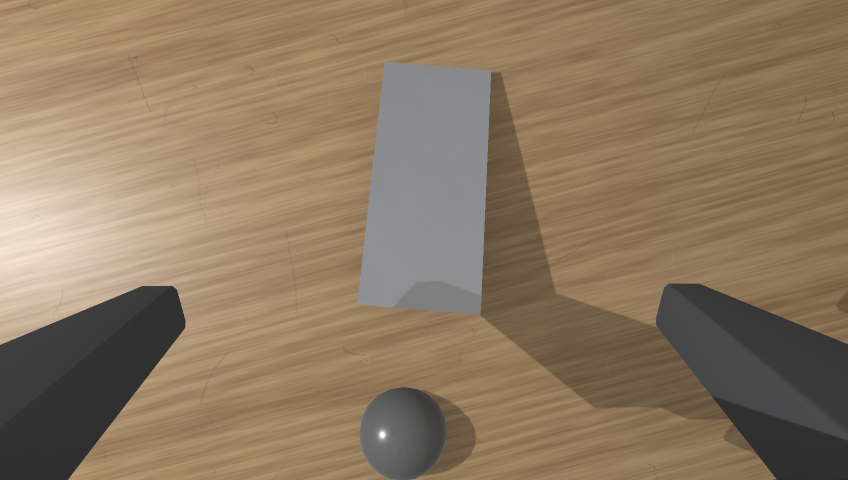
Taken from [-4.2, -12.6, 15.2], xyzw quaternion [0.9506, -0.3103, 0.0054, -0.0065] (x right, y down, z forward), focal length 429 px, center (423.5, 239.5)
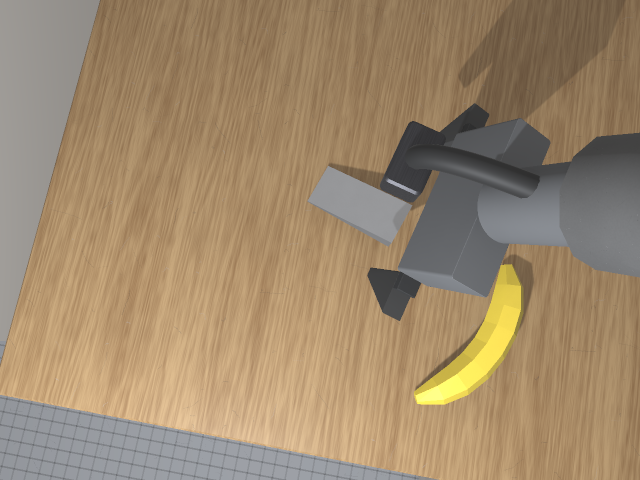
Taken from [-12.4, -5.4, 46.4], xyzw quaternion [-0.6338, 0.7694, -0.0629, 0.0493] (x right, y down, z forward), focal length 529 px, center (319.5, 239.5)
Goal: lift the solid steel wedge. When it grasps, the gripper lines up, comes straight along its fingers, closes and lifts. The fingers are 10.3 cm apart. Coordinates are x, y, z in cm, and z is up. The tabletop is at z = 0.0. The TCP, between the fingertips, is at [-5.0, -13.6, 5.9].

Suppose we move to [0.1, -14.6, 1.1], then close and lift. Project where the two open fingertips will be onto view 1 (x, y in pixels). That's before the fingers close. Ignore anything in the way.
[407, 220] and [718, 219]

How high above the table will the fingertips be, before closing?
1.1 cm

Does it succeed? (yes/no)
no

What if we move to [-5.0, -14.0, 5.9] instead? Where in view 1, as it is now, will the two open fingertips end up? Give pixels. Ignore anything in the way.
[192, 321] and [671, 319]

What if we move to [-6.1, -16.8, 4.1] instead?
[258, 421] and [658, 418]

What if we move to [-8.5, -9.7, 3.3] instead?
[47, 254] and [419, 252]

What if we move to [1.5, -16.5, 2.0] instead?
[478, 240] and [811, 238]

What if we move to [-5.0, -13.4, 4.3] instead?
[213, 292] and [620, 290]

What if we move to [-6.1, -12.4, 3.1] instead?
[179, 280] and [545, 278]

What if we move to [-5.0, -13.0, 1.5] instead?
[248, 271] and [571, 270]
